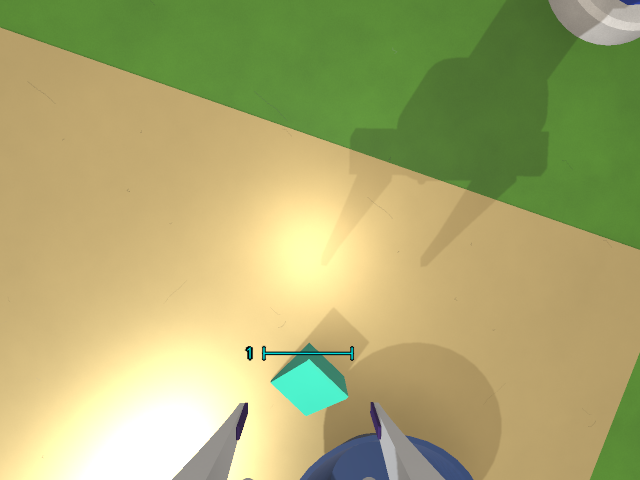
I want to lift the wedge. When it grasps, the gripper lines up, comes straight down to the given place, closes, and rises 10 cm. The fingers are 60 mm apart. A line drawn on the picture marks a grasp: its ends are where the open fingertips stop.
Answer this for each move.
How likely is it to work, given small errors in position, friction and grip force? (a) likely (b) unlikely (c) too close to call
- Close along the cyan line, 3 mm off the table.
b
